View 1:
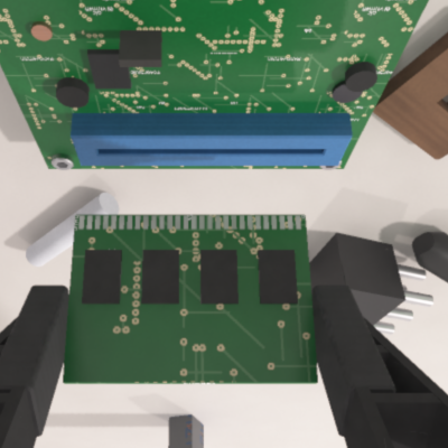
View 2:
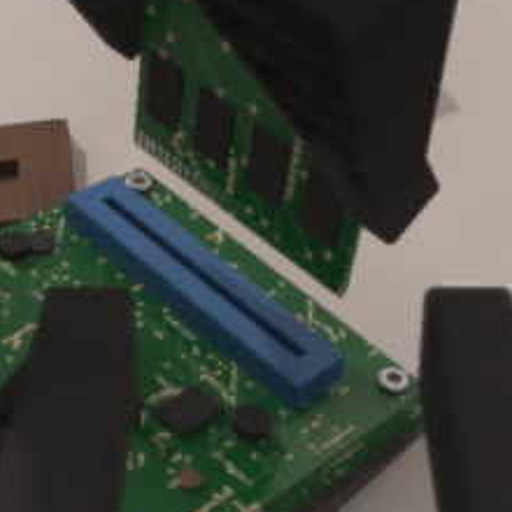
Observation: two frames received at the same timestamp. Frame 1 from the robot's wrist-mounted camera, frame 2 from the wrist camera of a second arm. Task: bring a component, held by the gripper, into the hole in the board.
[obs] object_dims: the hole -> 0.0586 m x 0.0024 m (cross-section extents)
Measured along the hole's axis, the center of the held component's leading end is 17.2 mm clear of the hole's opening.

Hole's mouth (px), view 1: x=210, y=152
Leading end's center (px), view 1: x=190, y=215
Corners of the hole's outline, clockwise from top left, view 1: x=97, y=149, x=324, y=149, x=322, y=155, x=98, y=155
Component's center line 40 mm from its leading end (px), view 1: x=190, y=373
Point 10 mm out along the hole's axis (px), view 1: x=211, y=186
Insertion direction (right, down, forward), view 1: [0.00, -0.95, 0.32]
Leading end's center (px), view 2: x=233, y=215
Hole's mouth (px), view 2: x=199, y=271
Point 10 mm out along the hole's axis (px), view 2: x=204, y=233
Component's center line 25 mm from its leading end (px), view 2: x=250, y=106
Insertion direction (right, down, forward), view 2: [-0.14, 0.73, 0.66]
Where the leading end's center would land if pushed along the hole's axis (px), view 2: x=223, y=282
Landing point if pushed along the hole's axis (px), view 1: x=190, y=156
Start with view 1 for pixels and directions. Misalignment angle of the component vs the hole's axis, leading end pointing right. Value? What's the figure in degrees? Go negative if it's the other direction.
0
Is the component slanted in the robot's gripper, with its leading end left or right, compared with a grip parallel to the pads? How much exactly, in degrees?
0 degrees
